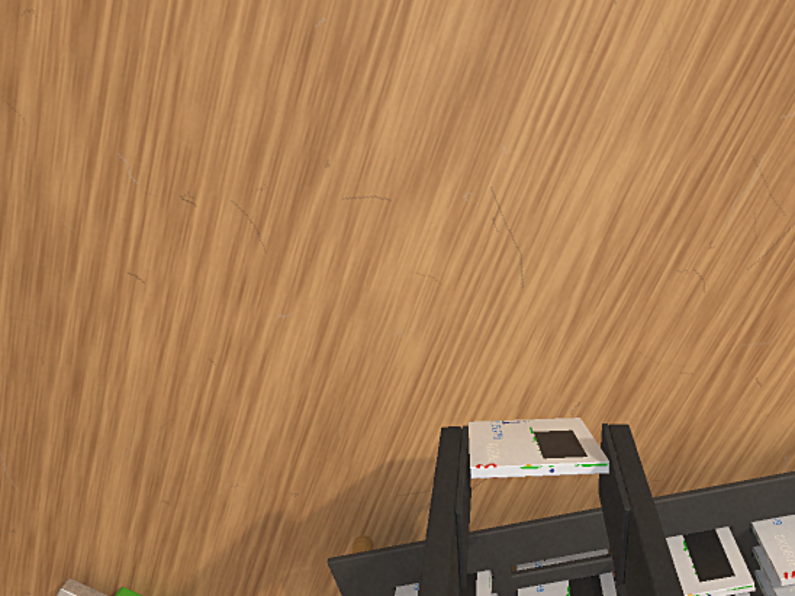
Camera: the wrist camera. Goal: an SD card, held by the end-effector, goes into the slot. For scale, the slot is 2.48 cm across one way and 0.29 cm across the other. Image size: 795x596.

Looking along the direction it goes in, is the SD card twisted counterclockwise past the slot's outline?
No.
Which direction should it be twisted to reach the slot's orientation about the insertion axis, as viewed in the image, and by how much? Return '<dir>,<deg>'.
counterclockwise,12
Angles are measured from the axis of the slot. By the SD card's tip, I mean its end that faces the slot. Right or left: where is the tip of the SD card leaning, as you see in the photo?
left
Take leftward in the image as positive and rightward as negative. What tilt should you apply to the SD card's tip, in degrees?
-4°
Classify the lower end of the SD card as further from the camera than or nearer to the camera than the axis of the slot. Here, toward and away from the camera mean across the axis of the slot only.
Nearer
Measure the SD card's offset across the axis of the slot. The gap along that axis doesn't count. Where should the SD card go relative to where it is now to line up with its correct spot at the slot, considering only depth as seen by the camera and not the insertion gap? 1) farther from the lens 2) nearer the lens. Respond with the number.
1
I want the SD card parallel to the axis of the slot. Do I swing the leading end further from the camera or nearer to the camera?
Nearer
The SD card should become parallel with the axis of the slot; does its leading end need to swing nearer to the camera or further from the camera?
Nearer
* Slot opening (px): [560, 563]
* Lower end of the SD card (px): [524, 424]
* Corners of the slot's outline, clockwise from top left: [509, 567], [609, 549], [611, 558], [512, 576]
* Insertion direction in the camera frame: [-0.02, -0.48, 0.88]
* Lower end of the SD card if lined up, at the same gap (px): [561, 570]
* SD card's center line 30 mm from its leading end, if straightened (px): [530, 507]
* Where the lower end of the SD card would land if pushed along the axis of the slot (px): [524, 418]
